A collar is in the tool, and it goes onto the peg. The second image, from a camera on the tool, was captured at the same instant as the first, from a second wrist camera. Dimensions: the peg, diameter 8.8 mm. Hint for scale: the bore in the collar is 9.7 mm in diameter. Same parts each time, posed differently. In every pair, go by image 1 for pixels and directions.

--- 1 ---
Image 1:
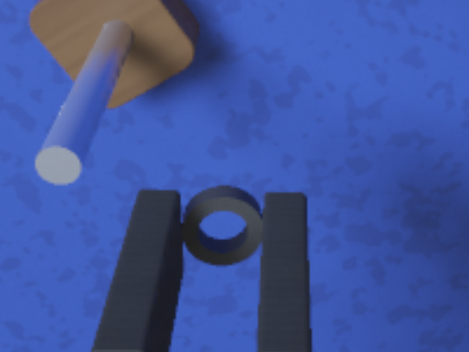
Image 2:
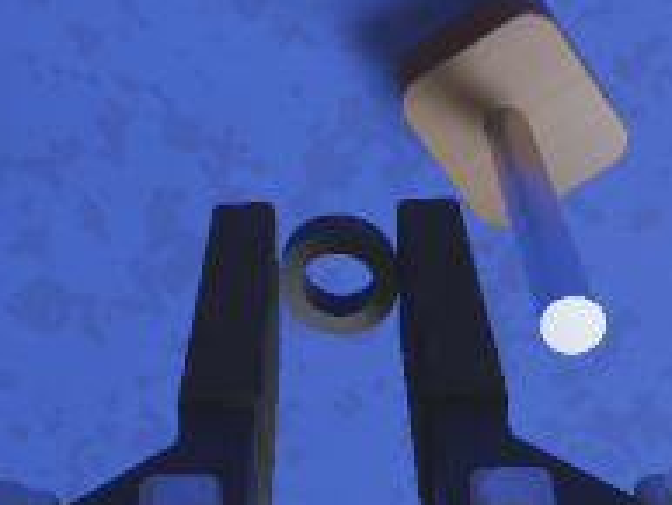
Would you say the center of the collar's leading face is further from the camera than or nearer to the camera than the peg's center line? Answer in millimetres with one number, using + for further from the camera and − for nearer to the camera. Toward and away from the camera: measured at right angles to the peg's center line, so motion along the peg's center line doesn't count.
+2.4
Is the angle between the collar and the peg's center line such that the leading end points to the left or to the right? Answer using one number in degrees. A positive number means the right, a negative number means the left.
-3
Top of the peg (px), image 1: (58, 165)
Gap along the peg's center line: 1.7 mm

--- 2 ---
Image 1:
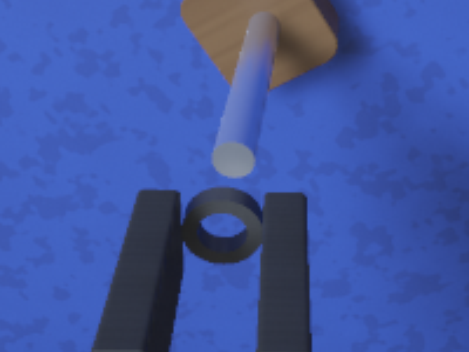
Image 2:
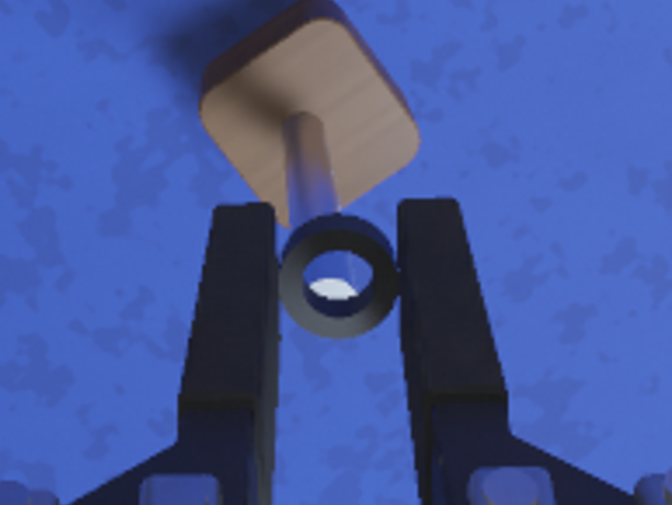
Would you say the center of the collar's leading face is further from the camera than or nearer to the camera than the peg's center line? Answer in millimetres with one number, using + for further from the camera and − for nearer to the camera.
+9.8
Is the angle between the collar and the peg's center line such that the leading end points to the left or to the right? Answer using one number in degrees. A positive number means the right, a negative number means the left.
-4
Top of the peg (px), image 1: (233, 160)
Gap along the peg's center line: 6.2 mm
